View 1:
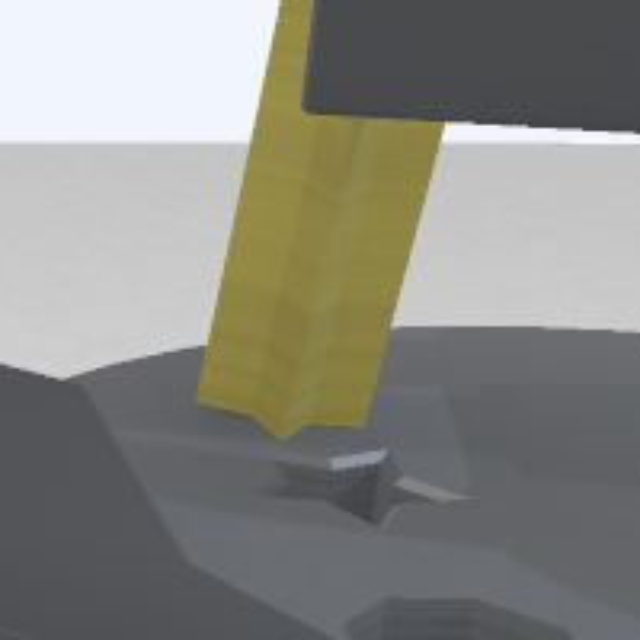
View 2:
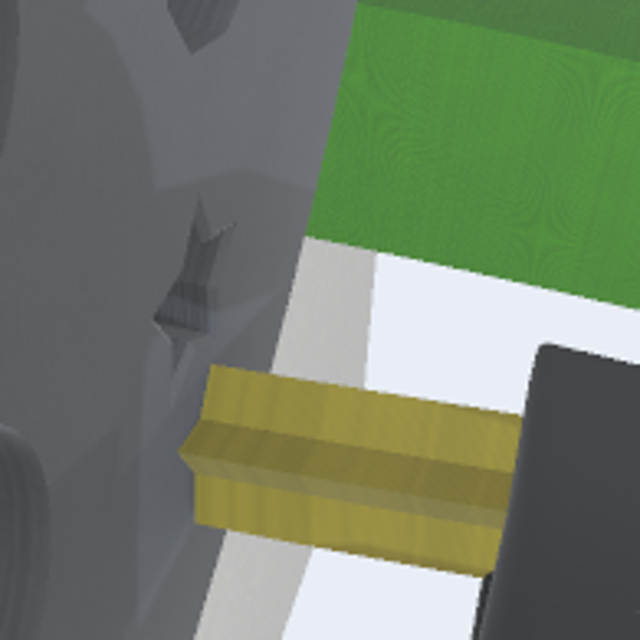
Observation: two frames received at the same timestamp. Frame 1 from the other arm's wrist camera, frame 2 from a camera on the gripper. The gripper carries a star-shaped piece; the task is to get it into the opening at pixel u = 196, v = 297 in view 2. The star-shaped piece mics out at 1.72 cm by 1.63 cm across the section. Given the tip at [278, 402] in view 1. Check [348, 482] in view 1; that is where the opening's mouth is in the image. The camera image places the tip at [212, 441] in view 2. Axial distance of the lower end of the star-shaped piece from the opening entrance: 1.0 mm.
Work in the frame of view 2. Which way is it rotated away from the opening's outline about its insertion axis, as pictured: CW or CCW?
CW

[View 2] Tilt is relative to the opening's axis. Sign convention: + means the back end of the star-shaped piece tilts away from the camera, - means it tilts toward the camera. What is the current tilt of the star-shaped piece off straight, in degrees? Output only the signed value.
-6

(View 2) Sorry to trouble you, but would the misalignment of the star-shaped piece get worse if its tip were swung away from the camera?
Yes

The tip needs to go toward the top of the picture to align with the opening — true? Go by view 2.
Yes

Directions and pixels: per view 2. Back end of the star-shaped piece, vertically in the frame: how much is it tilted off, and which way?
3°, up

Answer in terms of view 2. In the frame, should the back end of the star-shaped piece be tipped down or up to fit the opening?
down

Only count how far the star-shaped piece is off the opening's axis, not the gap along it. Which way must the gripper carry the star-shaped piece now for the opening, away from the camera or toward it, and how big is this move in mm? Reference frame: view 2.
Toward the camera, 13 mm.

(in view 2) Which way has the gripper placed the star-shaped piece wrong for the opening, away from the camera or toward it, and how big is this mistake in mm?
Away from the camera, 13 mm.
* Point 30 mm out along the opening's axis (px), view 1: [403, 163]
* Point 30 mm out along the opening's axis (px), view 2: [496, 363]
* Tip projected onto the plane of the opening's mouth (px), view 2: [204, 439]
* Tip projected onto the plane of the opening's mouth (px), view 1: [277, 412]

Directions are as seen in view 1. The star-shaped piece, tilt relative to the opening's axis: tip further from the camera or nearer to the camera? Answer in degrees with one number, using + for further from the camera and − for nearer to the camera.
5

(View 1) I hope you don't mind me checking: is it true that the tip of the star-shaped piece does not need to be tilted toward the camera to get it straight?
No
